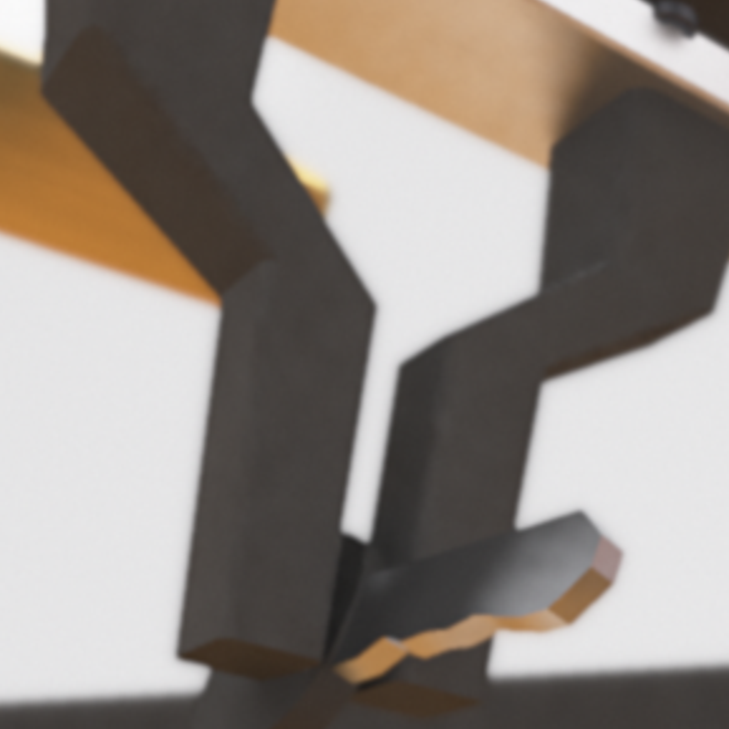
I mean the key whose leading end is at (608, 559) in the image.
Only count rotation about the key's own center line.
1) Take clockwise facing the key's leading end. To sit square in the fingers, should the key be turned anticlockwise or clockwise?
anticlockwise
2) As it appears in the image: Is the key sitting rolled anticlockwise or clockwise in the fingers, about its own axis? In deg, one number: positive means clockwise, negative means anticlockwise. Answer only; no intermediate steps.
15
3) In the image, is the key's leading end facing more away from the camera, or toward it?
toward
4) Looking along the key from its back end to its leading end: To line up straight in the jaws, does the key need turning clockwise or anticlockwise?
clockwise
